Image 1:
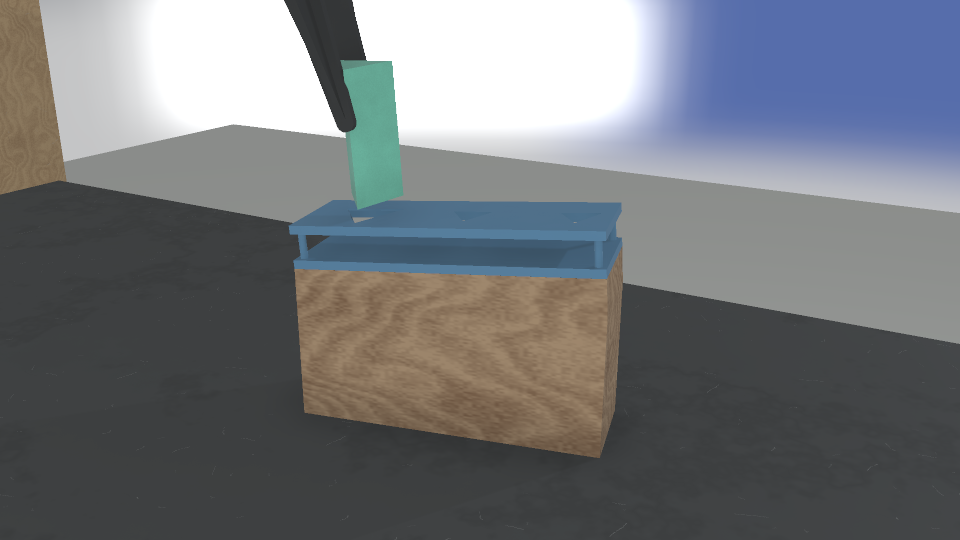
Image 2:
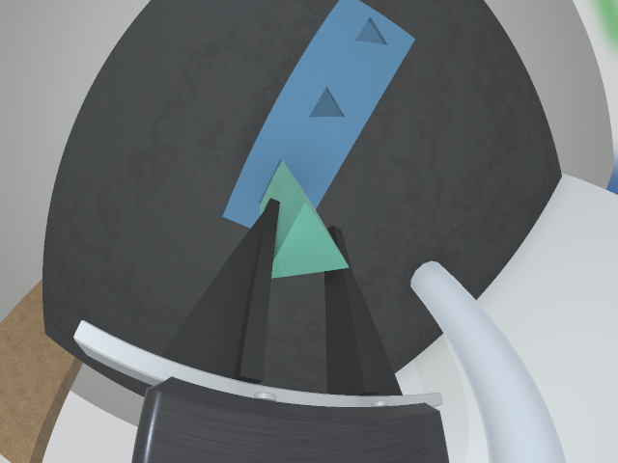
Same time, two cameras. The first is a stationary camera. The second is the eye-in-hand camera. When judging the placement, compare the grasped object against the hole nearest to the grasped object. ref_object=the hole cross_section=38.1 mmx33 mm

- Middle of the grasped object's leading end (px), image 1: [371, 199]
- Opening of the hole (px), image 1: [368, 213]
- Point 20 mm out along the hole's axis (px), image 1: [365, 184]
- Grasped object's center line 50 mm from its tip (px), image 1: [363, 124]
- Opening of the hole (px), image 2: [282, 188]
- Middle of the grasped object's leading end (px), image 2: [284, 188]
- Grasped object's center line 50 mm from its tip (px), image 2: [293, 214]
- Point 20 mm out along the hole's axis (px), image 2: [283, 196]
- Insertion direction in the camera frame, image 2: [-0.12, -0.45, 0.88]
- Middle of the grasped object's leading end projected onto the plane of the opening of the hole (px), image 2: [283, 185]
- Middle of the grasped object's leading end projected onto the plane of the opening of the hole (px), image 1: [372, 213]

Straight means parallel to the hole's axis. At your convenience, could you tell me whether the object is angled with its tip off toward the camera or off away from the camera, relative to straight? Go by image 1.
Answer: Away

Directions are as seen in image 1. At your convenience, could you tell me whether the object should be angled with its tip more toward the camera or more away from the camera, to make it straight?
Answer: Toward

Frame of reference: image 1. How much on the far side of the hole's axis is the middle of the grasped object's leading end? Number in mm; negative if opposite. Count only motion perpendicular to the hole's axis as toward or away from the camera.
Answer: -0.7

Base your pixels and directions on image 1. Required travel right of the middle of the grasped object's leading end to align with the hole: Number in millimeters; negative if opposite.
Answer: -2.8

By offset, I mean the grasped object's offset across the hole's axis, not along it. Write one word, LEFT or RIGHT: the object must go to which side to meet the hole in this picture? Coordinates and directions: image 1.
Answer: LEFT

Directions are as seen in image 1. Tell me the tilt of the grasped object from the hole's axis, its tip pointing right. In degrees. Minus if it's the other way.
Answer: 0

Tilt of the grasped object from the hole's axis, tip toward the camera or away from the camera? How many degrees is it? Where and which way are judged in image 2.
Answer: 0°

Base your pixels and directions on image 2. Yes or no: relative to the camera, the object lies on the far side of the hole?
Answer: No

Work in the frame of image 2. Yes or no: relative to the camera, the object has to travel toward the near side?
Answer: No

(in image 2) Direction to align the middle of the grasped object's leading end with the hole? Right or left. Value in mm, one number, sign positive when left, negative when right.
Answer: 1.0
